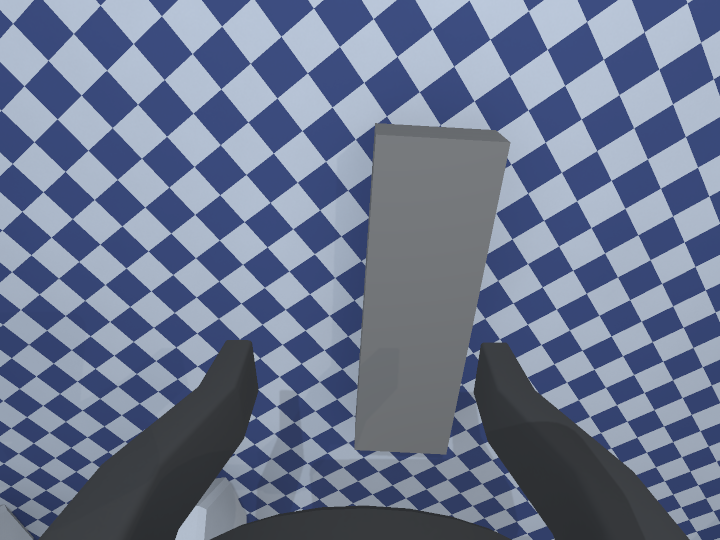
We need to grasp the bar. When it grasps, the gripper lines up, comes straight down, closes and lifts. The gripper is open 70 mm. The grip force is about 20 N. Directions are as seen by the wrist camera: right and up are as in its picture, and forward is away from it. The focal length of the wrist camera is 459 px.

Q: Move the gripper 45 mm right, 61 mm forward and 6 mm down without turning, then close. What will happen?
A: A finger hits the bar on the way in.

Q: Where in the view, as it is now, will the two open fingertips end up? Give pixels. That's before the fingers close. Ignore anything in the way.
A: (386, 351) and (542, 352)
